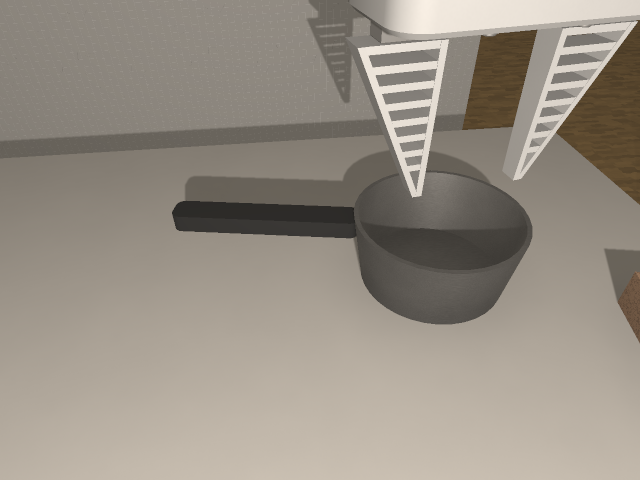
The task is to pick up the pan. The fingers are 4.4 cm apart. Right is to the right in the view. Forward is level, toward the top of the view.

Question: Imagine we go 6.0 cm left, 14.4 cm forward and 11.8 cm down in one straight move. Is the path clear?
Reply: No.
